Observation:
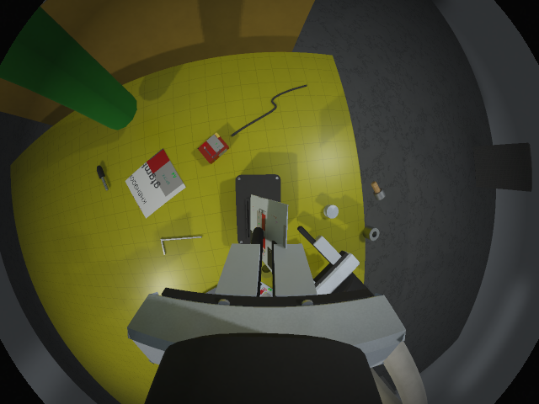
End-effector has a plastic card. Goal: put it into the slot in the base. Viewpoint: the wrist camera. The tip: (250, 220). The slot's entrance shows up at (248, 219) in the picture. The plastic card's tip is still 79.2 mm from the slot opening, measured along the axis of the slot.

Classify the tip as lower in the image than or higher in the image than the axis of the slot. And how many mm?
13.6 mm higher
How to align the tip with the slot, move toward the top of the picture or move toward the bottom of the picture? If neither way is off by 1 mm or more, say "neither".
Down
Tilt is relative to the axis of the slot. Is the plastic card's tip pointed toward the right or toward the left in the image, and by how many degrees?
Toward the left, 12°
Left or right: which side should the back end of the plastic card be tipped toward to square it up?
Left
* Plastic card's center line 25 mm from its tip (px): (257, 226)
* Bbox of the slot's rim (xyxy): [247, 201, 249, 236]
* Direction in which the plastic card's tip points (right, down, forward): [-0.34, -0.11, 0.93]
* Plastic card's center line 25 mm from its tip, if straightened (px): (252, 226)
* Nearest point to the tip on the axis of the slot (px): (250, 233)
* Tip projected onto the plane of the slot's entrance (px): (248, 210)
